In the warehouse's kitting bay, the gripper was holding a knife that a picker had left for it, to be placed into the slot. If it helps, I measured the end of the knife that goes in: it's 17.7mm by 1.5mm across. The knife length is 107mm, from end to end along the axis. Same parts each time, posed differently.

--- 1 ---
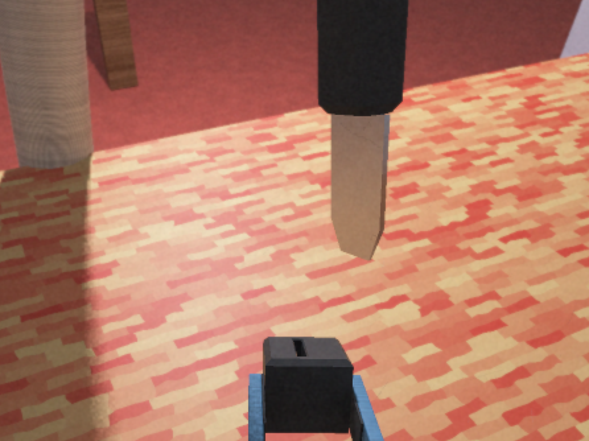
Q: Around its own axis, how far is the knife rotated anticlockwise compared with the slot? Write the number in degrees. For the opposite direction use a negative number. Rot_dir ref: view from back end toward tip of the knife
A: 31
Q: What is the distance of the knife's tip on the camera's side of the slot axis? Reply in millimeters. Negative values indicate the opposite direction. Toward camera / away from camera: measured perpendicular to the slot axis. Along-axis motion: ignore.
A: 21.3
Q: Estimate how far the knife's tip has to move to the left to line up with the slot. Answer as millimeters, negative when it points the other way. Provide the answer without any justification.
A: 13.5
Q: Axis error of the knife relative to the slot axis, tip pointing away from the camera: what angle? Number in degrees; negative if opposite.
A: 12
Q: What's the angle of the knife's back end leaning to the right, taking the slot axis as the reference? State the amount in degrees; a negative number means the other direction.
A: -3
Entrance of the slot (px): [299, 346]

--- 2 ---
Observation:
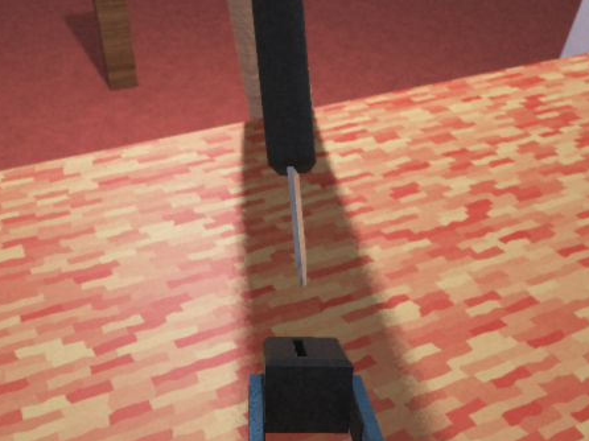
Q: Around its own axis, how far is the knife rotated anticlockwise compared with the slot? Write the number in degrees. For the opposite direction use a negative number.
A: -10
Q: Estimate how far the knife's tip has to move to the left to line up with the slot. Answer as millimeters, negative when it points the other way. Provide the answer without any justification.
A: 0.3
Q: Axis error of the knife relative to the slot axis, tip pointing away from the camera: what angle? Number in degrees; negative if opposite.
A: -7
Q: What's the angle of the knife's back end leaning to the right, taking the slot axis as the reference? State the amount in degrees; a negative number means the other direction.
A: -8
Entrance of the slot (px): [299, 346]

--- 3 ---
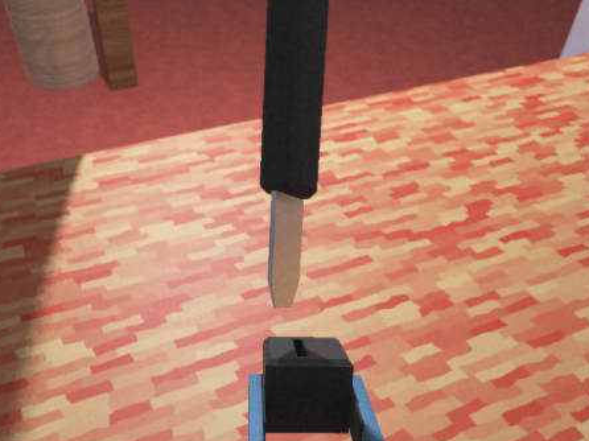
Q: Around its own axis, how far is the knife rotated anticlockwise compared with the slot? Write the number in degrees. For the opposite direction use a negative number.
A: -31
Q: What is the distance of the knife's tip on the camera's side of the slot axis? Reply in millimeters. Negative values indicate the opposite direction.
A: 0.5
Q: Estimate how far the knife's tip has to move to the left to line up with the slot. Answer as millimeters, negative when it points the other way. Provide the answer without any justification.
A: -5.5
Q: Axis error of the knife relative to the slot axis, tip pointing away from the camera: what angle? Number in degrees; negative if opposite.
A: -10
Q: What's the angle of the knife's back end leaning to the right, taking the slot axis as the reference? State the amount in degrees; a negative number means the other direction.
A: 1
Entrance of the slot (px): [299, 346]

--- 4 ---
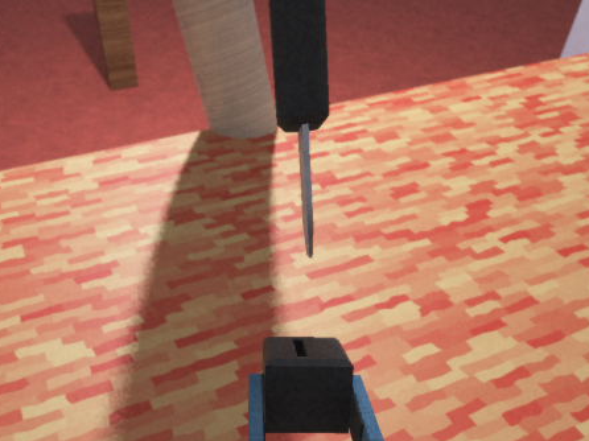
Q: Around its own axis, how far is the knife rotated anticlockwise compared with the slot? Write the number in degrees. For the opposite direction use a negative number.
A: -1
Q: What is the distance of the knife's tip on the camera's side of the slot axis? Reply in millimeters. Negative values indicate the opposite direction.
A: 9.0
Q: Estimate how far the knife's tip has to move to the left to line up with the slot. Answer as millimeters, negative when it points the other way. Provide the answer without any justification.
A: 1.6
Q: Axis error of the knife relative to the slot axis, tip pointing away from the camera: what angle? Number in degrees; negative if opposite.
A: -1
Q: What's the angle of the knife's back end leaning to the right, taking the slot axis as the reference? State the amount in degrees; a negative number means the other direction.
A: -6
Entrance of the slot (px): [299, 346]

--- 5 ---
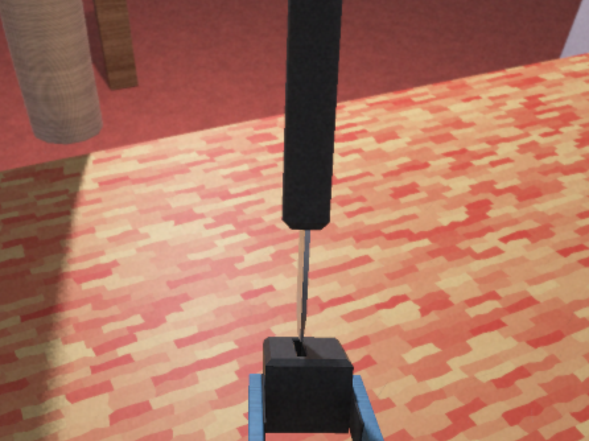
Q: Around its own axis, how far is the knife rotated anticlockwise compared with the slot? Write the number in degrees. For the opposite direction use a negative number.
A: 0
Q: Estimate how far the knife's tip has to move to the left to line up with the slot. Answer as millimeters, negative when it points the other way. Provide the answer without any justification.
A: 0.0
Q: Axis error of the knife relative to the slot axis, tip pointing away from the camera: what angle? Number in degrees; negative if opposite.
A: 0
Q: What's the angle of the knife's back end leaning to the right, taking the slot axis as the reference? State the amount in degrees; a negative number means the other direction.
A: 0
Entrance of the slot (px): [299, 346]

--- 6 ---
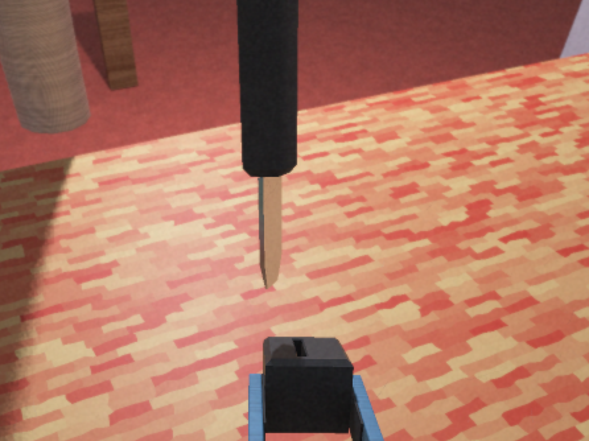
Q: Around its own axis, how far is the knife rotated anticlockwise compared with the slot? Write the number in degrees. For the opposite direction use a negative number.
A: -19
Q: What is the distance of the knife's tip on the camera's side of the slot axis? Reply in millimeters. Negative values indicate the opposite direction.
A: -7.7
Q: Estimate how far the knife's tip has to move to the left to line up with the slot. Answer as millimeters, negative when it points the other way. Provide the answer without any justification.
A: -9.2
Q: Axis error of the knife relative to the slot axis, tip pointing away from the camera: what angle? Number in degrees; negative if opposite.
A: 6
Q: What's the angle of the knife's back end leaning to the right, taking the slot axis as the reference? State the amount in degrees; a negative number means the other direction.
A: -2
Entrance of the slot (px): [299, 346]

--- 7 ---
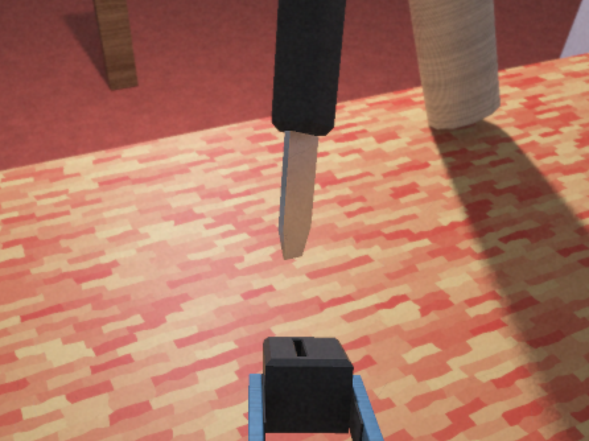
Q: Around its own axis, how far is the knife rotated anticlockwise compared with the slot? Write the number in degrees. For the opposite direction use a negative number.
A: -30
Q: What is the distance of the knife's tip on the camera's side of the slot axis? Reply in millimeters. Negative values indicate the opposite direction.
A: 4.7
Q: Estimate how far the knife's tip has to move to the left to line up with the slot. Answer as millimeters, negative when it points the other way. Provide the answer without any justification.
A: -3.0
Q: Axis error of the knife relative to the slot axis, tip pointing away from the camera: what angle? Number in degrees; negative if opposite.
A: 1
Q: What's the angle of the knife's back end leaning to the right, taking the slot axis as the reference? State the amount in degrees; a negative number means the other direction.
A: 2
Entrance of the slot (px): [299, 346]

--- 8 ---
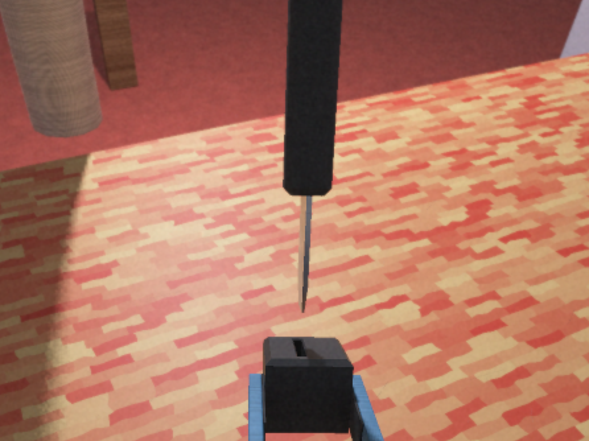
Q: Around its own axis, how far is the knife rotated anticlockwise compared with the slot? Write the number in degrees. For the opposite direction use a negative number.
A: 0
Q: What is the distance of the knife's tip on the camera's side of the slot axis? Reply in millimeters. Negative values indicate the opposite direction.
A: 0.0
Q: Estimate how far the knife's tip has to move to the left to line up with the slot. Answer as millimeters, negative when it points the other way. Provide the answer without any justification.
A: 0.0
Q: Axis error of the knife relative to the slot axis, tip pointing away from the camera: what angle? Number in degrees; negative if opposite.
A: 0
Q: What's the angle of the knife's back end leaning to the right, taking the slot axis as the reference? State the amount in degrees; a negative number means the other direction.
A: 0
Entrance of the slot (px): [299, 346]
